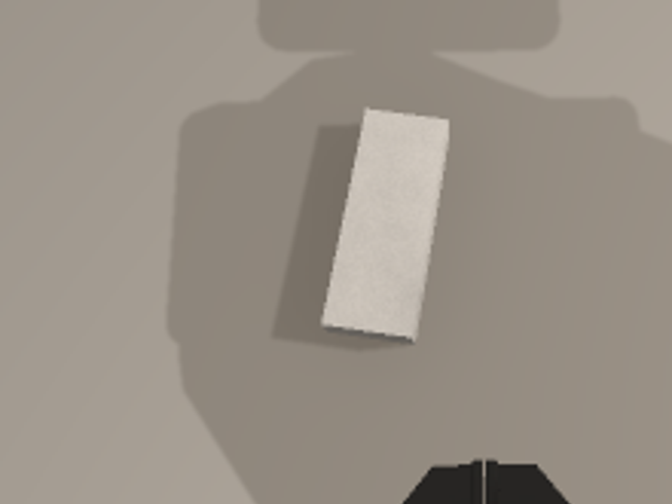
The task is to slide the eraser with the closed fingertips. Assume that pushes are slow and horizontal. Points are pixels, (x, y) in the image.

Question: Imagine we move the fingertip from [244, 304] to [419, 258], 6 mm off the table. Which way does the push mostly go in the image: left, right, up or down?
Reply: right

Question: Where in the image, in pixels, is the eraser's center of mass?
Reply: [389, 223]

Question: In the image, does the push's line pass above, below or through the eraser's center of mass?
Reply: Below it

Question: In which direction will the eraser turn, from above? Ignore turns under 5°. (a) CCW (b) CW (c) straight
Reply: a
